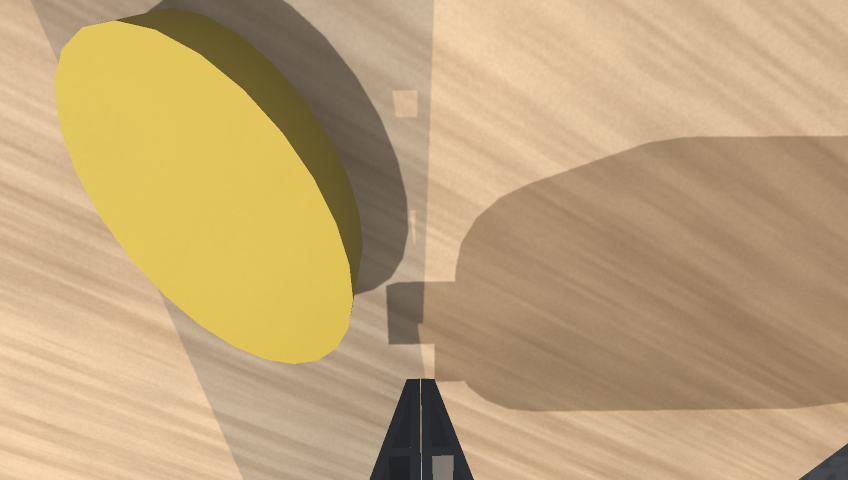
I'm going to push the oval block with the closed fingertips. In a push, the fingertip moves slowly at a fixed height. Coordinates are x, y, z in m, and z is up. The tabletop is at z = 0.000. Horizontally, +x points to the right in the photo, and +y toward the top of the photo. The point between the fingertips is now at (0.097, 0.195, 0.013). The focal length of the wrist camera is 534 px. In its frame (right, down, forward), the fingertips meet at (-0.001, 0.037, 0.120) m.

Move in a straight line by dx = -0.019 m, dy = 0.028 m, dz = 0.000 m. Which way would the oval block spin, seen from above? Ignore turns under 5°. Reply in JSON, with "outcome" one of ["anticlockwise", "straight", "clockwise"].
{"outcome": "straight"}

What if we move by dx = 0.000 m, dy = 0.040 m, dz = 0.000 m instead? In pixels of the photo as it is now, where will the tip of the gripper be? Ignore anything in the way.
(420, 249)
